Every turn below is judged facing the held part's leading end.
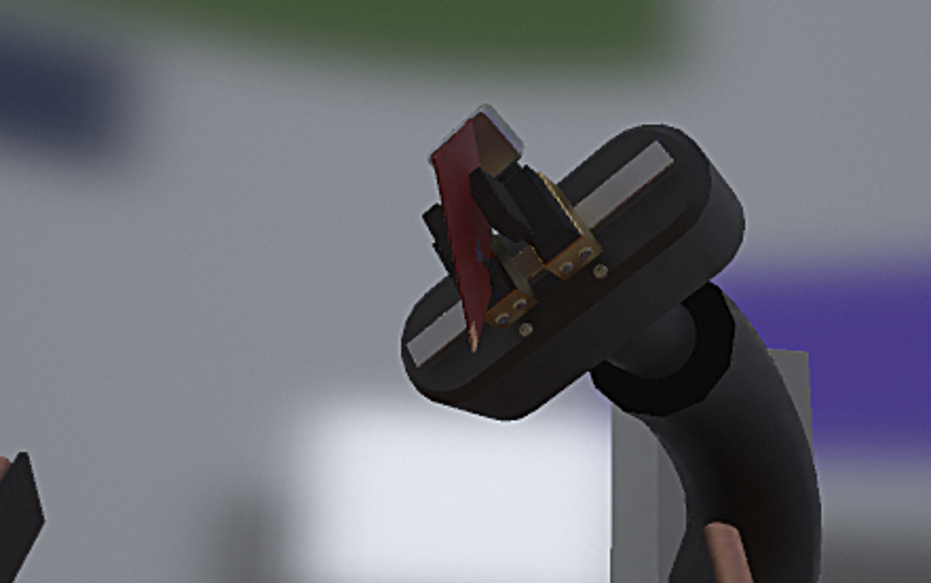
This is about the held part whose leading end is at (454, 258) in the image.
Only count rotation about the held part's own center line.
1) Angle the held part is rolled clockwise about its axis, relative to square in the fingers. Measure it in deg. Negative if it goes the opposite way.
31

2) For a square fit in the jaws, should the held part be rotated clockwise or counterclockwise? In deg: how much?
Counterclockwise, 31°
